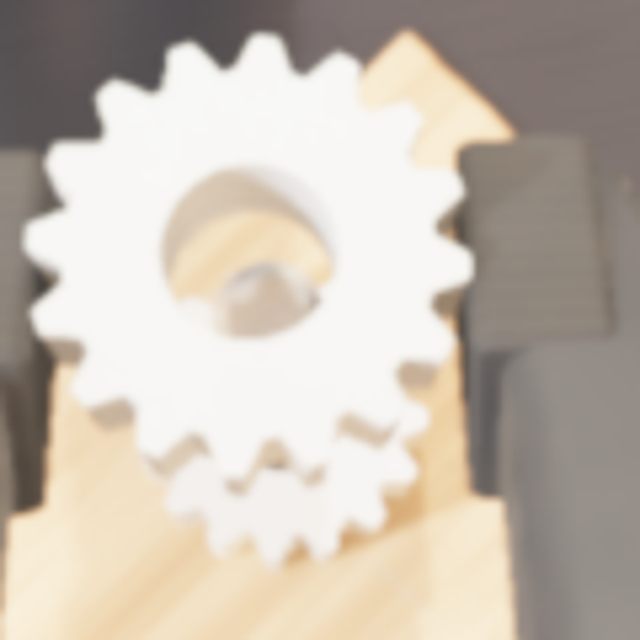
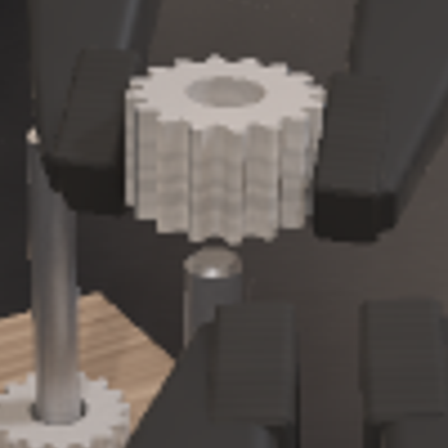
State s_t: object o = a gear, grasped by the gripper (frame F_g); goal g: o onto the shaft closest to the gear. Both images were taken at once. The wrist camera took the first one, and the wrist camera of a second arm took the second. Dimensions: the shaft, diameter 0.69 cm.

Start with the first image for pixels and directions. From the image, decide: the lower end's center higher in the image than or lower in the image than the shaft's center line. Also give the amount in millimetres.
0.0 mm

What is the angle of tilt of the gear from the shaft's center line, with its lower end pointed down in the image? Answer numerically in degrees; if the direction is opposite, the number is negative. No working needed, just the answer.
0

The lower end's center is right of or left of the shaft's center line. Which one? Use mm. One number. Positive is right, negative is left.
-0.7

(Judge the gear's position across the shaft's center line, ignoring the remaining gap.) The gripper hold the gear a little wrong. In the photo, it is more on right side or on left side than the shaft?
Left side
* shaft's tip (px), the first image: [268, 316]
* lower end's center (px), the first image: [253, 294]
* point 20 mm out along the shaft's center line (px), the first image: [261, 256]
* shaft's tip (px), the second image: [214, 257]
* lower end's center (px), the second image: [222, 198]
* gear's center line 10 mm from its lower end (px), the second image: [224, 119]
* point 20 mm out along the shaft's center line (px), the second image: [220, 102]
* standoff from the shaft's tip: 7.9 mm
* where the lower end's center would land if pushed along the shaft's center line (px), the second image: [220, 258]
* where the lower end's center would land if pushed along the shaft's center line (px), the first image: [256, 316]
